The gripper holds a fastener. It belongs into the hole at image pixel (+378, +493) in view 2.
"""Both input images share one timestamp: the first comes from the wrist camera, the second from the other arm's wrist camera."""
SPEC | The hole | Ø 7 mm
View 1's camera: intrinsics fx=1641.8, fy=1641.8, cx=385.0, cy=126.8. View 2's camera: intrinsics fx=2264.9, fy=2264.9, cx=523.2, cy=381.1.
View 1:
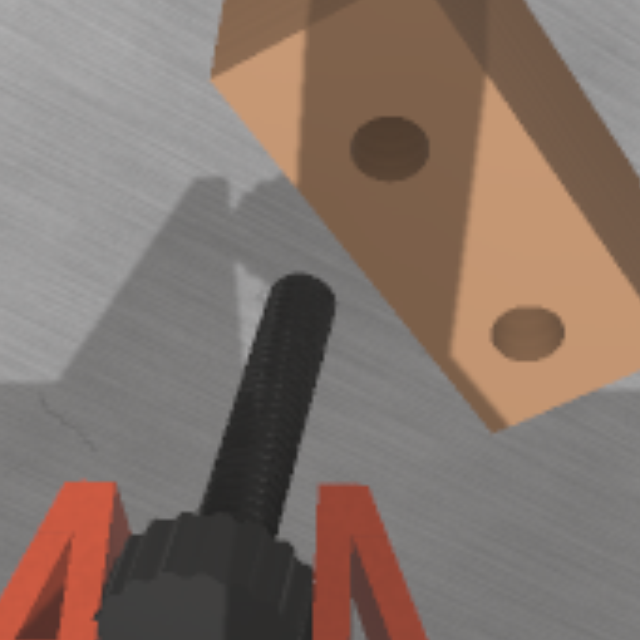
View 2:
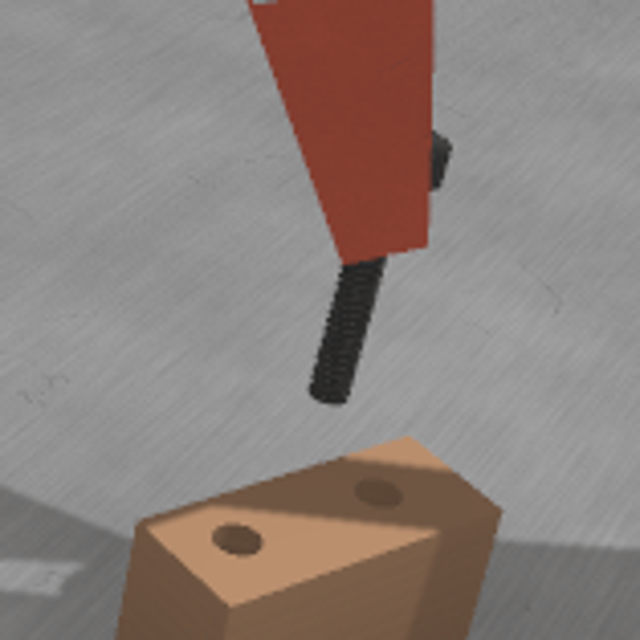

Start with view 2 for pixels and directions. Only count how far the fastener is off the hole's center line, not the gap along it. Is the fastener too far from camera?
Yes
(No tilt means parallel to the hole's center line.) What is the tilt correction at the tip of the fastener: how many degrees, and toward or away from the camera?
8° away from the camera
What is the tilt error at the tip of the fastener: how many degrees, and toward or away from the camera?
8° toward the camera
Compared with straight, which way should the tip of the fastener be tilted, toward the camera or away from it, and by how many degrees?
Away from the camera, 8°
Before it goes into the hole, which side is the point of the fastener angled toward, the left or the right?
It's angled toward the left.
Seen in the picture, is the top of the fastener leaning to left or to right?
right
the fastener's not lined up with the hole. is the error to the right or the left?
to the left
